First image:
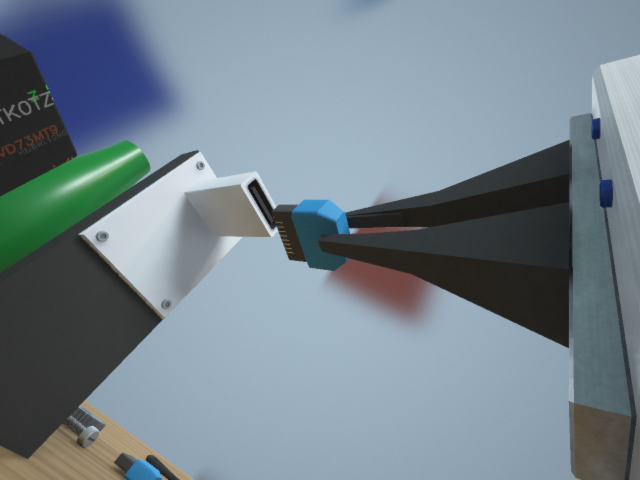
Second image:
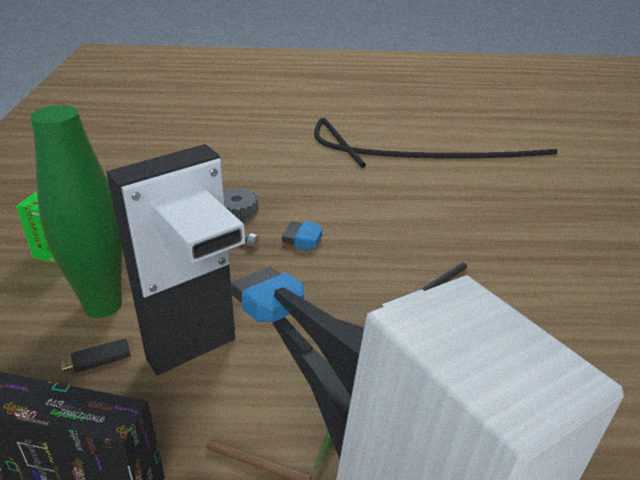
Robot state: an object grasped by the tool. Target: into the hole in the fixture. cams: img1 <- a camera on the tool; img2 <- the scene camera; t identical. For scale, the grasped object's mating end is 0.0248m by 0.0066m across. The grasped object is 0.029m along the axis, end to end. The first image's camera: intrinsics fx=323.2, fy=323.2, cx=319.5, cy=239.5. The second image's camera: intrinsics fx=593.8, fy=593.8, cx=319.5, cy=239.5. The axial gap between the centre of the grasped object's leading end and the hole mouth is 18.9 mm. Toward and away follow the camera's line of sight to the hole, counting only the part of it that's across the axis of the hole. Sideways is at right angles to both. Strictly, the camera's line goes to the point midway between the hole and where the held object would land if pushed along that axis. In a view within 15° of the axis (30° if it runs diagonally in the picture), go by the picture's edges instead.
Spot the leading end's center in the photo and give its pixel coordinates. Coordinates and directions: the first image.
(284, 233)
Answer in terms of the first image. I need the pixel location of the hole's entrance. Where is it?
(264, 205)
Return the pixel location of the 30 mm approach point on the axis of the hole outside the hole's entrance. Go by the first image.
(314, 201)
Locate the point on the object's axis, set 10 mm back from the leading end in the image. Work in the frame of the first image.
(304, 234)
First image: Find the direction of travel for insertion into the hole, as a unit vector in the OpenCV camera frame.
[-0.80, -0.01, 0.60]
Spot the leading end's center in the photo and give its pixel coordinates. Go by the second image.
(250, 279)
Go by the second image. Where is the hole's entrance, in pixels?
(217, 243)
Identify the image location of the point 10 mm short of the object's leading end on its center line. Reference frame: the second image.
(263, 289)
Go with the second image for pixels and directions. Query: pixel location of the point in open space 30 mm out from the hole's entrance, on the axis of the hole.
(249, 275)
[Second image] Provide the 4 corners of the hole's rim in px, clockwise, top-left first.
(193, 246), (239, 229), (240, 240), (194, 258)
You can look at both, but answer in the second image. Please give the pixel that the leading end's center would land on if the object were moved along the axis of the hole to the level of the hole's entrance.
(231, 260)
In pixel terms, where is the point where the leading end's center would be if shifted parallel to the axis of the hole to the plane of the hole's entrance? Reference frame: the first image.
(254, 233)
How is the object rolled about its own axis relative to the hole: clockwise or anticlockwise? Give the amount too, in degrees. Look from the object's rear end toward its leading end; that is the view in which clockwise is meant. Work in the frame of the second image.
6° clockwise
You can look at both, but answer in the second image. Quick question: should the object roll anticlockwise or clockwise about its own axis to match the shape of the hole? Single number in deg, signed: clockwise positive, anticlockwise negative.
-6
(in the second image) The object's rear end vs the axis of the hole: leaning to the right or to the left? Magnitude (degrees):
7° right
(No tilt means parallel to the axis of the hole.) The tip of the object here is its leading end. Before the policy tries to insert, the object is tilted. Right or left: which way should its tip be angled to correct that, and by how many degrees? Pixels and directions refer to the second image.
Right, 7 degrees
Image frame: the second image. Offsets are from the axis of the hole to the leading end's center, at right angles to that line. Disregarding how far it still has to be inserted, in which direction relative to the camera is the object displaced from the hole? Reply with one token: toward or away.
away
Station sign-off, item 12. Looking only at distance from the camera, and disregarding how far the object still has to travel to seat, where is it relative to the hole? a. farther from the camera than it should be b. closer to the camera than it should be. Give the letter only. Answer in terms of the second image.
a
